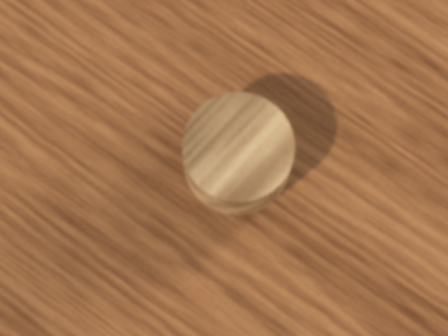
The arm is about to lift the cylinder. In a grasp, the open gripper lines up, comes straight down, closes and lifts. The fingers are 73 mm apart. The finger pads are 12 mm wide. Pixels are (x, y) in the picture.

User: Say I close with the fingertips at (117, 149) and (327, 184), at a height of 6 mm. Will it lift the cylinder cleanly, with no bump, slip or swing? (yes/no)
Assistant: yes
